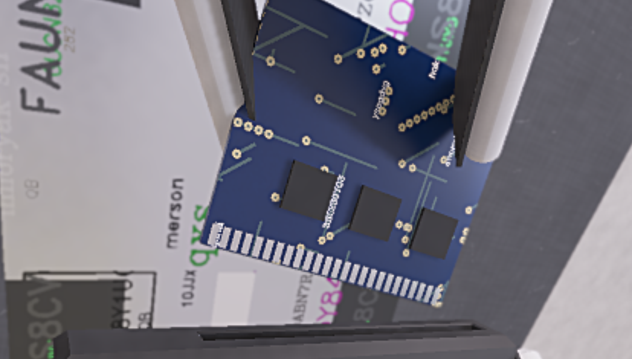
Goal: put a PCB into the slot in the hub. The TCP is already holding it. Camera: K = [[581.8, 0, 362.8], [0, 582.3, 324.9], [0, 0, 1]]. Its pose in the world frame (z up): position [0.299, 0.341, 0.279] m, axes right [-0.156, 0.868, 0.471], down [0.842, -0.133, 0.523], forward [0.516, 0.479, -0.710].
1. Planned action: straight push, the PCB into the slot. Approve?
Not yet. Swing the PCB's back end 11.1° left and 5.5° towards the camera, pivoting on its leading end. Roll it 3.2° counterclockwise, as seen from its back end. Move the PCB 5.9 mm right and 13.2 mm towards the camera. Then slide it straight in.

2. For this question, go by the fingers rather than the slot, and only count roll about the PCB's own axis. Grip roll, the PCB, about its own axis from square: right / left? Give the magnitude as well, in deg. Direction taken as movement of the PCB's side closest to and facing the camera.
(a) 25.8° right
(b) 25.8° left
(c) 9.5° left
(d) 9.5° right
a

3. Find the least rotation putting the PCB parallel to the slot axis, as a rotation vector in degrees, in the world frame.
[-3, -1, 12]

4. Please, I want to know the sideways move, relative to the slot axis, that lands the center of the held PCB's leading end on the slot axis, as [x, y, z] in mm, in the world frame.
[-3.5, -1.5, 14.0]

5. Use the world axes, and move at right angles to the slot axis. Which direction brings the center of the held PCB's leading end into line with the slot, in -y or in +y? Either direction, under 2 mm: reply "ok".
ok

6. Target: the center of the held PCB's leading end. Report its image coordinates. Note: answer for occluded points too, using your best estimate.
(331, 278)

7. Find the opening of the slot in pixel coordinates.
(357, 330)

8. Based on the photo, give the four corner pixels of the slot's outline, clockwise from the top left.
(198, 331), (472, 323), (484, 329), (204, 339)

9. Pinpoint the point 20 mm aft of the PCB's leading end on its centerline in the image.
(364, 177)

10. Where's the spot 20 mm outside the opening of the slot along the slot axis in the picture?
(373, 215)

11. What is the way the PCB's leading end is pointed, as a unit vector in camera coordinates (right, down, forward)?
[-0.32, 0.93, 0.18]

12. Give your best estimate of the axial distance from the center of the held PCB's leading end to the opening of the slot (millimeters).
5.7

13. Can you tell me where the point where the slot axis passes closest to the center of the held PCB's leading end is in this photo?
(361, 299)

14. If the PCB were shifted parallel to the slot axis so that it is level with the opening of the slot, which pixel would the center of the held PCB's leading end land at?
(328, 306)

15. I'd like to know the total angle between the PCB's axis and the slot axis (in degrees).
12.4
